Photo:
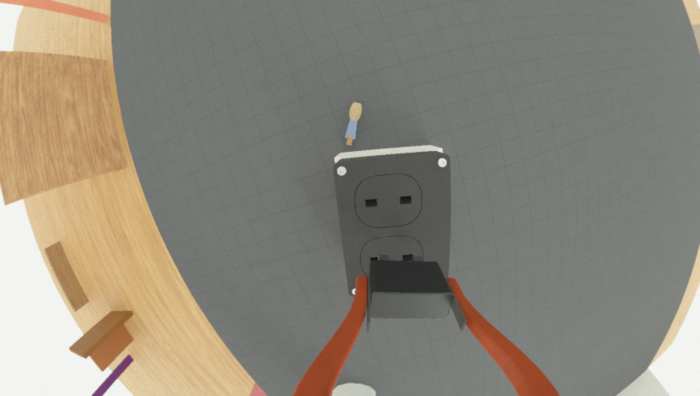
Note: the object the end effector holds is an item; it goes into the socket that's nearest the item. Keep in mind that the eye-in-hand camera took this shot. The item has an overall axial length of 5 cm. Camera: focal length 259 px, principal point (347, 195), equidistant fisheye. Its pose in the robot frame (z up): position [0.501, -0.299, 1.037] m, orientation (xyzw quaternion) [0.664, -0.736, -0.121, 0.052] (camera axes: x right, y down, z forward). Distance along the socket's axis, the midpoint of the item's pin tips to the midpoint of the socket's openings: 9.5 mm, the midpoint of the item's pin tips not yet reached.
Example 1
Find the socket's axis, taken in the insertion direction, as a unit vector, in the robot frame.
[0.00, 0.00, -1.00]
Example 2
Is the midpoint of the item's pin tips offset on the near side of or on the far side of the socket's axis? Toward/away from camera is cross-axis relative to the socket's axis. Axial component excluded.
near side
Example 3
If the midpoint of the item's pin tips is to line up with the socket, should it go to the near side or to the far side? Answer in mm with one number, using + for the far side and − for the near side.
5
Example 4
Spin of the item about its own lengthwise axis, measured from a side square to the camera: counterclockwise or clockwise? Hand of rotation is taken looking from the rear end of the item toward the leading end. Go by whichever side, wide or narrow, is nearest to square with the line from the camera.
clockwise
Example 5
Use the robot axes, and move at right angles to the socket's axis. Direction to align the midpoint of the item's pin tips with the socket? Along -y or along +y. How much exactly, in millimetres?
5 mm +y
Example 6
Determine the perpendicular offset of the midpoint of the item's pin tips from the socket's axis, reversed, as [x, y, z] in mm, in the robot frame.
[-5.6, 4.9, 0.0]
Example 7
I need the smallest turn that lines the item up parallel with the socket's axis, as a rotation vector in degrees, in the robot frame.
[-1, 0, 0]
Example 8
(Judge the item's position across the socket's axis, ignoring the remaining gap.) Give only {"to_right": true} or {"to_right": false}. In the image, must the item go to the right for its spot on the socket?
{"to_right": false}
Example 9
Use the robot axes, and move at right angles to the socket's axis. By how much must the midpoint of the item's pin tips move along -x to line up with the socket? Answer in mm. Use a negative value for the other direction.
6
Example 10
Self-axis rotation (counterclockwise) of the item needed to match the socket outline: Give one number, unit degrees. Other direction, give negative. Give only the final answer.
8
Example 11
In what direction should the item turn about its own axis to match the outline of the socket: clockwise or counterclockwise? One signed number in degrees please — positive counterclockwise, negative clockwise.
8
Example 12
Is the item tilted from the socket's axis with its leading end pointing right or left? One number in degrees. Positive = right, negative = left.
-1
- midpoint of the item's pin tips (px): (400, 257)
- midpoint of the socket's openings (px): (391, 259)
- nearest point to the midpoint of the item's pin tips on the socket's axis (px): (392, 266)
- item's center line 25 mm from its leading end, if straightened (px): (404, 278)
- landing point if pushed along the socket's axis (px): (398, 251)
